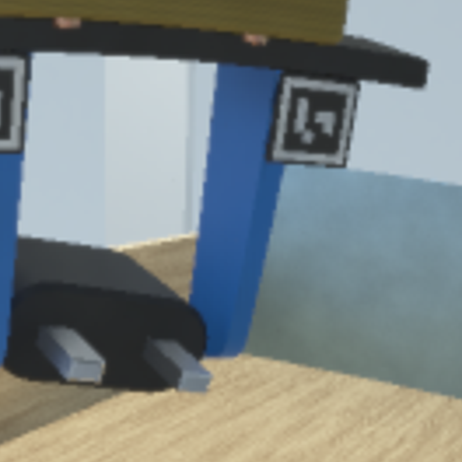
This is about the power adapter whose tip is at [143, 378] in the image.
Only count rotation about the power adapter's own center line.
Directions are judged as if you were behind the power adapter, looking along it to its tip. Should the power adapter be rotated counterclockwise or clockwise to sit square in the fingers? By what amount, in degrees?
8.9° clockwise
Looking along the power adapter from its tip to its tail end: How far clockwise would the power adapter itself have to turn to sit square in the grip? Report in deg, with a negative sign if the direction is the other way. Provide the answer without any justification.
-8.9
